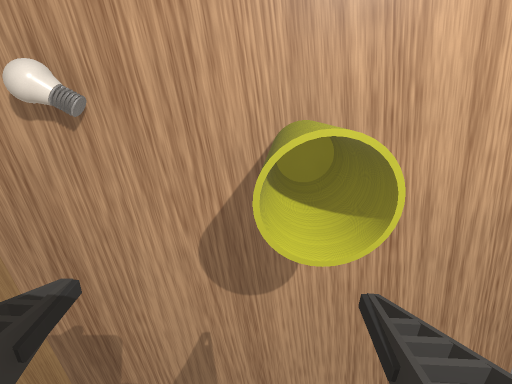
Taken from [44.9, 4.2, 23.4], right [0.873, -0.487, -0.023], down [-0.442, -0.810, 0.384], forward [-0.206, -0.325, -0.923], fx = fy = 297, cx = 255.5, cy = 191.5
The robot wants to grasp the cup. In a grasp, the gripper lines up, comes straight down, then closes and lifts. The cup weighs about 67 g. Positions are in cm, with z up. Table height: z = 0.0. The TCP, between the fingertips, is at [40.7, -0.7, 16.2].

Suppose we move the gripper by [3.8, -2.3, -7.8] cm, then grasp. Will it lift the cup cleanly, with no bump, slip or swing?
Yes
